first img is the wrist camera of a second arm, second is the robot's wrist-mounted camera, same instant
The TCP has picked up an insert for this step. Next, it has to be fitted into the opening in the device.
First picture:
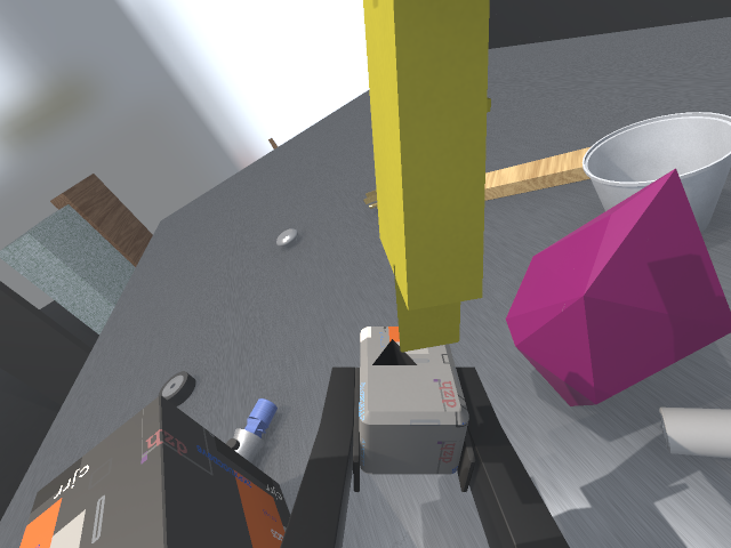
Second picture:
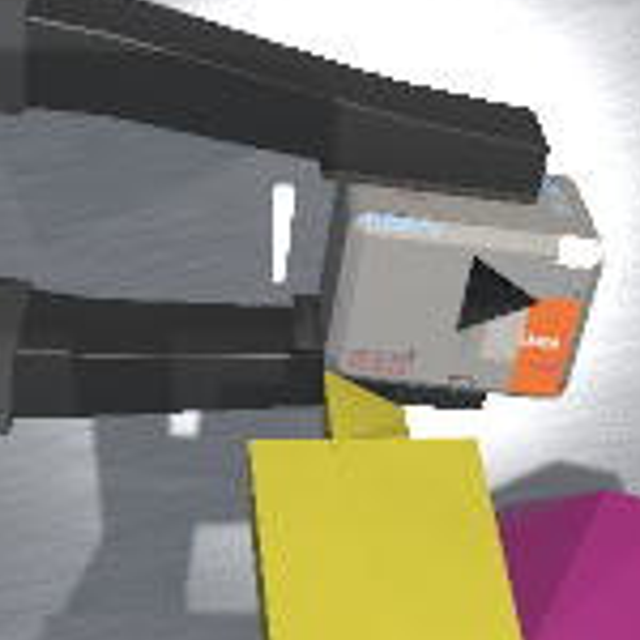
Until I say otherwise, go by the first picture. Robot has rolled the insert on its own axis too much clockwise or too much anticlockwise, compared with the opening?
anticlockwise
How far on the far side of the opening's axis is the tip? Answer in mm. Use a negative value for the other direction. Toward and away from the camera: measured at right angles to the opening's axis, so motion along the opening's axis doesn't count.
-21.2
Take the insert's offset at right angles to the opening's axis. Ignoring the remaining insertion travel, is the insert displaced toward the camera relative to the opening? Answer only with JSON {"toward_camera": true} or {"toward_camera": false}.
{"toward_camera": true}
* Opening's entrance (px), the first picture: (393, 355)
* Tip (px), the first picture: (425, 336)
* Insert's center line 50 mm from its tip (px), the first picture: (417, 80)
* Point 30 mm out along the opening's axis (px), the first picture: (398, 272)
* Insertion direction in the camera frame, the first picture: [0.00, 0.85, 0.53]
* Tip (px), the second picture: (350, 409)
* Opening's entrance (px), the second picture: (490, 297)
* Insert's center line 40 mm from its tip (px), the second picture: (378, 586)
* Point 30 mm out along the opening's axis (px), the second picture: (522, 412)
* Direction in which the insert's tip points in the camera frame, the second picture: [-0.02, -0.44, 0.90]
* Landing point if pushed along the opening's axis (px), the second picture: (339, 305)
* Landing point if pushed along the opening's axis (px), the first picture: (416, 417)
